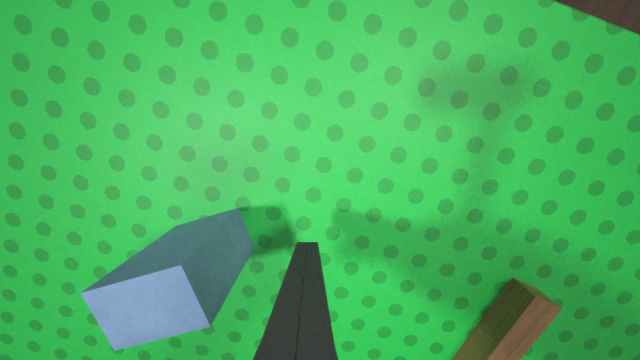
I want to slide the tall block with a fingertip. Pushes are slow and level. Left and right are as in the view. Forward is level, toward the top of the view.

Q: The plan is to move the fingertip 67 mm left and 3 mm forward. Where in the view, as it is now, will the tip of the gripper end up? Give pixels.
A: (189, 242)

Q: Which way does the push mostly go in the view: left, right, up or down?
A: left

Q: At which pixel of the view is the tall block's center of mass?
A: (189, 264)

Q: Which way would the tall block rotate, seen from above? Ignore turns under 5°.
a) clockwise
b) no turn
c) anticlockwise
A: c
